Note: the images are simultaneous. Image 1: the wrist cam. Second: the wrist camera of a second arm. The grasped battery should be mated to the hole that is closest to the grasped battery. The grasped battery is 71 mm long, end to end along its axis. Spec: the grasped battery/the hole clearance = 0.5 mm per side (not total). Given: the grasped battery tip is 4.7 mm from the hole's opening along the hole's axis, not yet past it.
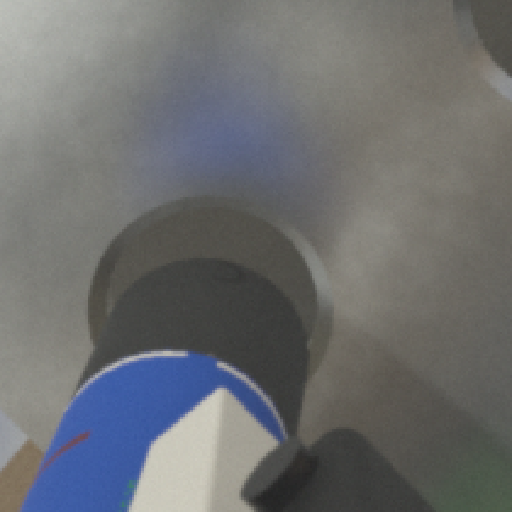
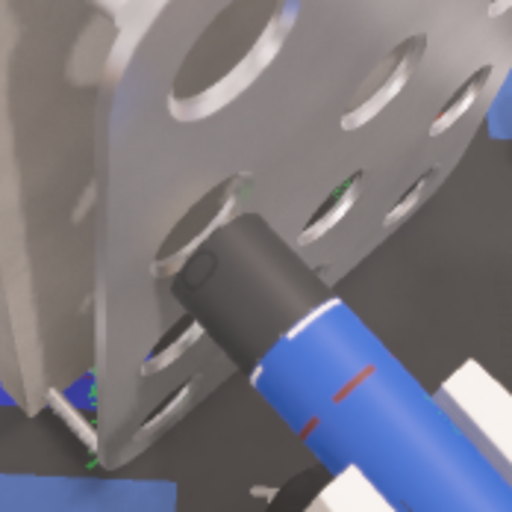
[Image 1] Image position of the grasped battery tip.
(205, 354)

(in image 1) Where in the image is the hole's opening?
(210, 313)

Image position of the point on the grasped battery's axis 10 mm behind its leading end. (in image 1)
(191, 401)

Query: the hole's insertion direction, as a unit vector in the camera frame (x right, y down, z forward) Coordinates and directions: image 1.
[-0.04, -0.16, 0.99]

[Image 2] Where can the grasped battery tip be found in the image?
(214, 253)

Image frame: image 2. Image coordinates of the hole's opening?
(204, 225)

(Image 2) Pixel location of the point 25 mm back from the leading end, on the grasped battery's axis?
(310, 356)

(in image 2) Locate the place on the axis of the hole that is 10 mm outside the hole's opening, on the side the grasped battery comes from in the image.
(243, 263)

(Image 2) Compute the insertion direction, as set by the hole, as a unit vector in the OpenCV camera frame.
[-0.67, -0.70, 0.24]

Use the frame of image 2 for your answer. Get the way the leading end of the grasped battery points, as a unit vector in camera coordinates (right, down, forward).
[-0.64, -0.73, 0.26]

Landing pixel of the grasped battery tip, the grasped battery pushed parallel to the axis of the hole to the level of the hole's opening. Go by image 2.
(196, 235)

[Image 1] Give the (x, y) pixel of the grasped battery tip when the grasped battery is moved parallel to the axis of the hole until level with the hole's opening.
(210, 335)

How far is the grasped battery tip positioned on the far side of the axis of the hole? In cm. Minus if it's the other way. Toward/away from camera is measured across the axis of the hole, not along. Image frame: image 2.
0.09

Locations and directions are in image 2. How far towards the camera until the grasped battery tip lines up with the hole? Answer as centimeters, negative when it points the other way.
0.09

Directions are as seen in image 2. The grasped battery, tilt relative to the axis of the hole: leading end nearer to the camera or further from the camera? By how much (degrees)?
Further, 1°

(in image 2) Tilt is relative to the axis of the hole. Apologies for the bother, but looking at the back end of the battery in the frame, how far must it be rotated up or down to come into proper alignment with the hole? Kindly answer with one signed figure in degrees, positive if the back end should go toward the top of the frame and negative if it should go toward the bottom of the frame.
+2°
